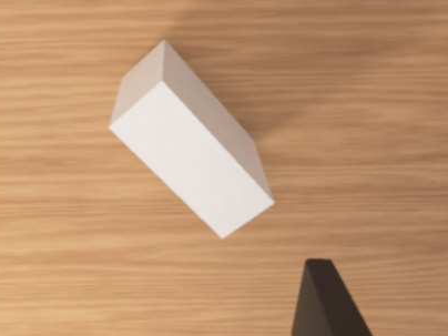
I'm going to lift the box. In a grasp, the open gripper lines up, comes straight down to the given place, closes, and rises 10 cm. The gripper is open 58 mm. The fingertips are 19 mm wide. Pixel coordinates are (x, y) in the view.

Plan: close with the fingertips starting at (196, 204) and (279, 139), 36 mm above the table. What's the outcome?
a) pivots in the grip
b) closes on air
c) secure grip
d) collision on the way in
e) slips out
c
